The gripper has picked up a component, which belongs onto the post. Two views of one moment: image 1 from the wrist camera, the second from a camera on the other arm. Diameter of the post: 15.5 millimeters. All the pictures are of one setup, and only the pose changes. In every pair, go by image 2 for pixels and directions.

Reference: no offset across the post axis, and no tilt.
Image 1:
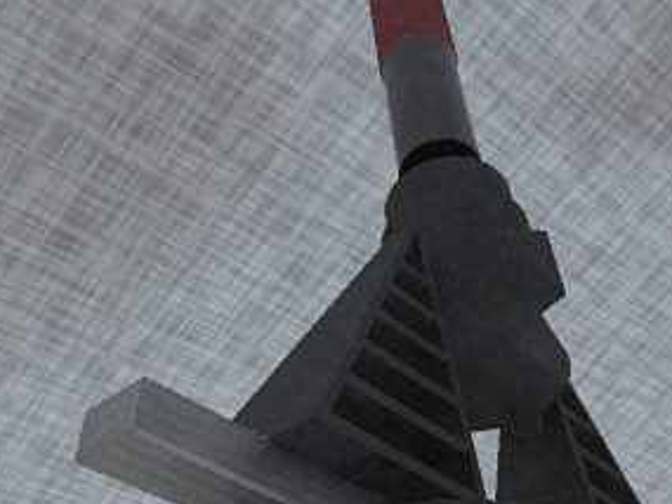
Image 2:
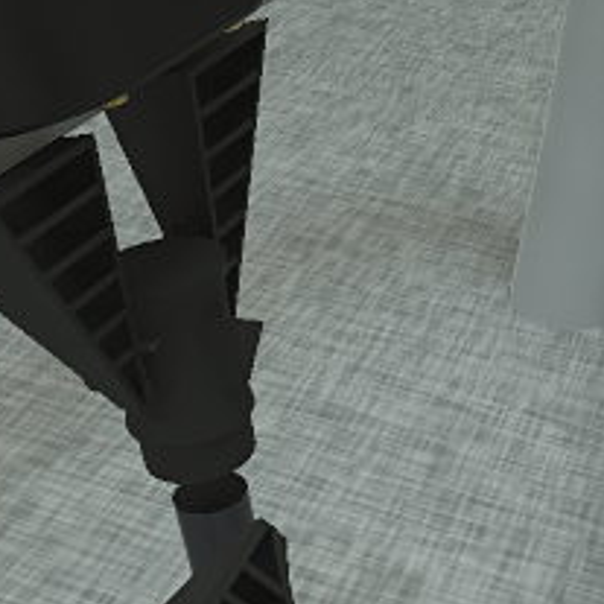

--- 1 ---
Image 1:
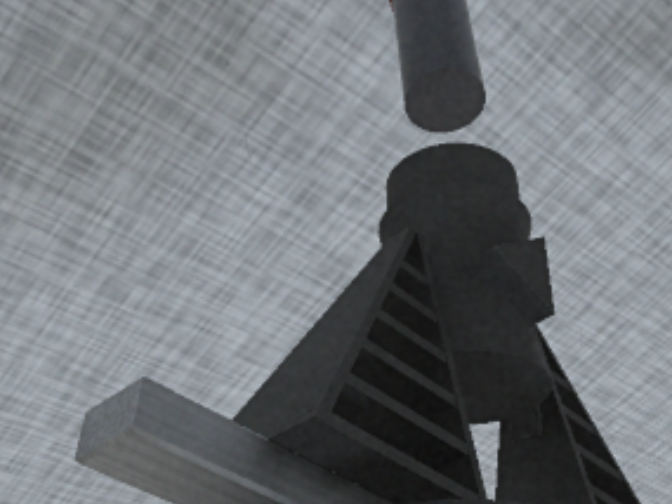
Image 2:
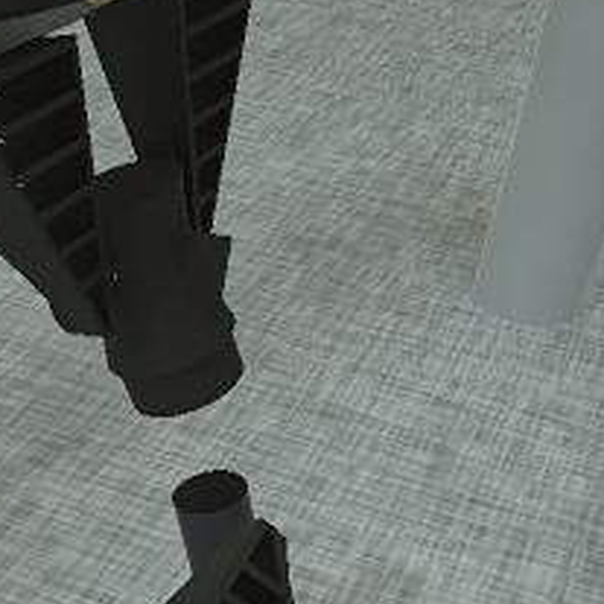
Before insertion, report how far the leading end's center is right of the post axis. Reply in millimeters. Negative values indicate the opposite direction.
0.8
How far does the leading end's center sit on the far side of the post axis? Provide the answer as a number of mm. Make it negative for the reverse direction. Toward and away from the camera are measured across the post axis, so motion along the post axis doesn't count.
1.5
